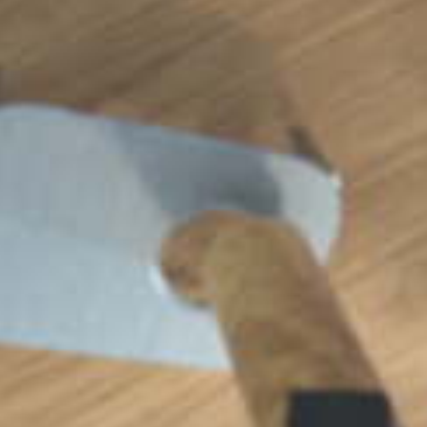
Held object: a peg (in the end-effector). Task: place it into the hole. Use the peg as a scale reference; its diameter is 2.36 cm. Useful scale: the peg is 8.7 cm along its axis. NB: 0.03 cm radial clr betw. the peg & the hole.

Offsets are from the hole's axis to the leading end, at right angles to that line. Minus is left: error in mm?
8 mm
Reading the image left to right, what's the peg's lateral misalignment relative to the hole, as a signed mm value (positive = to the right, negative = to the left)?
+8 mm
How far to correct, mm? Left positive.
8 mm
